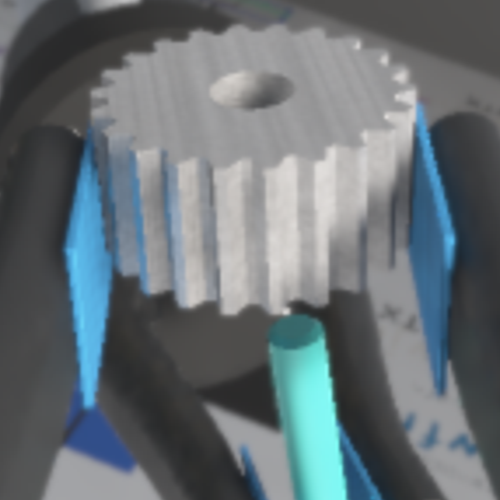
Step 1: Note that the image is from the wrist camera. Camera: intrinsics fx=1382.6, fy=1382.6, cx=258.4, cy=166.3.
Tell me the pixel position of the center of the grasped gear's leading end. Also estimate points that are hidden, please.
x=258, y=225
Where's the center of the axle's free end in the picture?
x=294, y=326
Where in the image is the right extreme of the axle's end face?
x=314, y=322
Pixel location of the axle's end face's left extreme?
x=273, y=329
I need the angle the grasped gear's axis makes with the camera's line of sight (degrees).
58
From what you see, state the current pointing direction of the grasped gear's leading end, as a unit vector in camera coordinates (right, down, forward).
[0.04, 0.87, 0.49]
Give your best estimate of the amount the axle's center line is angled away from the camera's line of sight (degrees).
54
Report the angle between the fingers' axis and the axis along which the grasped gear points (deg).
90
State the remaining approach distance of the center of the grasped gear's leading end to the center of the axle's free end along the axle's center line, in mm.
12 mm
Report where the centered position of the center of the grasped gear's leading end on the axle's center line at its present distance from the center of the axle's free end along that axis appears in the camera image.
x=278, y=222
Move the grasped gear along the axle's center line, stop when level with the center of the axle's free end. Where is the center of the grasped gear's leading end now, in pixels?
x=274, y=328
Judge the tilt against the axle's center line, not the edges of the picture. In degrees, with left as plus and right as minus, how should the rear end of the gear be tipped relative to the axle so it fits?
+6°
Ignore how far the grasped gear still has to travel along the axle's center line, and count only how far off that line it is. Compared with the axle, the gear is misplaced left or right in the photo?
Left
